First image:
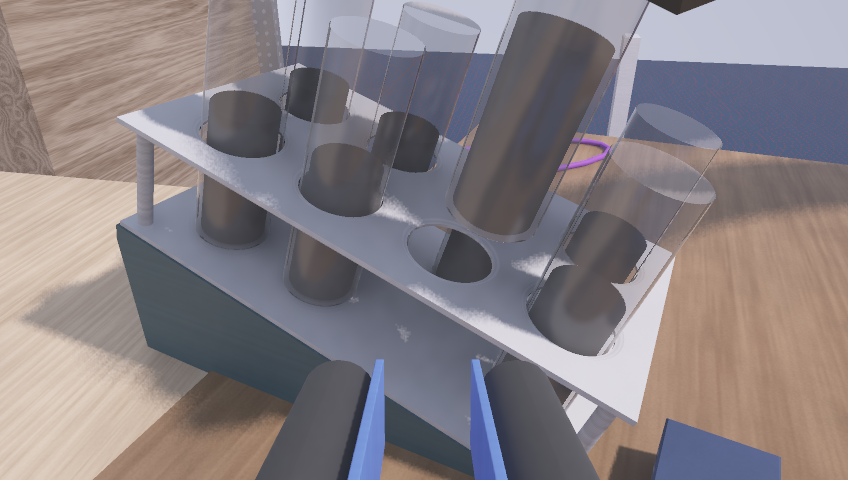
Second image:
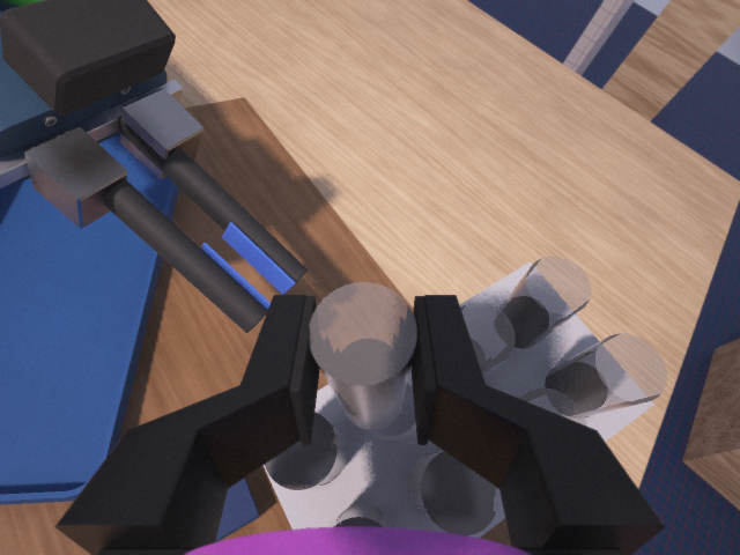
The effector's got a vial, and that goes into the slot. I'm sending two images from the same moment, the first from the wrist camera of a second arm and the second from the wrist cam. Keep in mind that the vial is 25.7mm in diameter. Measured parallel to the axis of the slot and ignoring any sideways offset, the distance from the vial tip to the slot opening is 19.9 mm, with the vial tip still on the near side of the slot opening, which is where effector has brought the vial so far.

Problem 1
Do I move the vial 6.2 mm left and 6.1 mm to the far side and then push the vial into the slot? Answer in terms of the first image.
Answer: Not yet. Tilt the vial's back end 2.0° to the far side, pivoting on its leading end. Then make that move, and push it straight in.
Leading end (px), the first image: [490, 213]
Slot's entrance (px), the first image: [451, 249]
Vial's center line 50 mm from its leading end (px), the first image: [568, 28]
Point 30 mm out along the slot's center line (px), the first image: [486, 162]
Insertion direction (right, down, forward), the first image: [-0.28, 0.77, 0.57]
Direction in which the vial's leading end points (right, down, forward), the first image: [-0.26, 0.76, 0.60]
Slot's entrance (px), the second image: [391, 405]
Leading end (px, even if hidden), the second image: [372, 399]
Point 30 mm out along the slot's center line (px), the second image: [393, 395]
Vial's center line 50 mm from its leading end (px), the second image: [368, 370]
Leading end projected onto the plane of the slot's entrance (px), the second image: [372, 405]
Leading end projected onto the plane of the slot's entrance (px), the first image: [466, 269]
